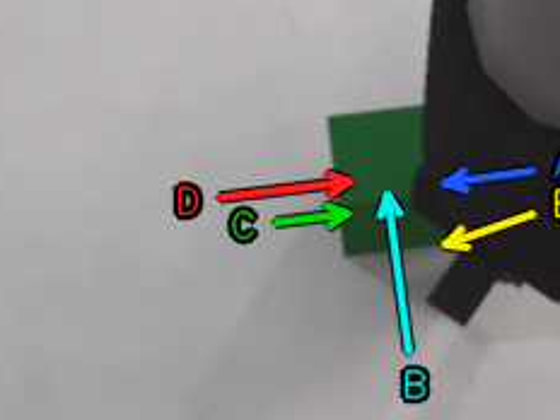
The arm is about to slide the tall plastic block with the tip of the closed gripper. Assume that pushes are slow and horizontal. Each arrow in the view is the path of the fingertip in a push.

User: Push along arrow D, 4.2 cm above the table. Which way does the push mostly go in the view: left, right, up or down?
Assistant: right

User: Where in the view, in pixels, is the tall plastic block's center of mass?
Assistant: (406, 182)

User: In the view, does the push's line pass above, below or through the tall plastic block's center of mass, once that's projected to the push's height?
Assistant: Through it

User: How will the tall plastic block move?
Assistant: It slides along with almost no turn.
